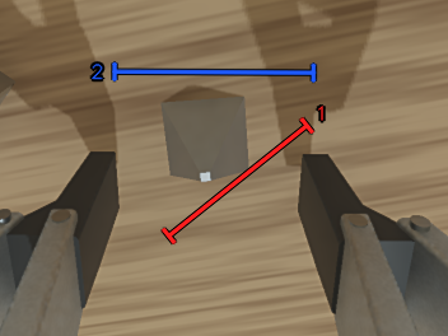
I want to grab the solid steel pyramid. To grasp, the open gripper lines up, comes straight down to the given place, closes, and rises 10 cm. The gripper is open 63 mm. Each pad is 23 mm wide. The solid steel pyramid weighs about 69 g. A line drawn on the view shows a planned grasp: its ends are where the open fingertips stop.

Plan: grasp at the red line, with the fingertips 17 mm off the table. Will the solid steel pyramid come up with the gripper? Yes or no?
No
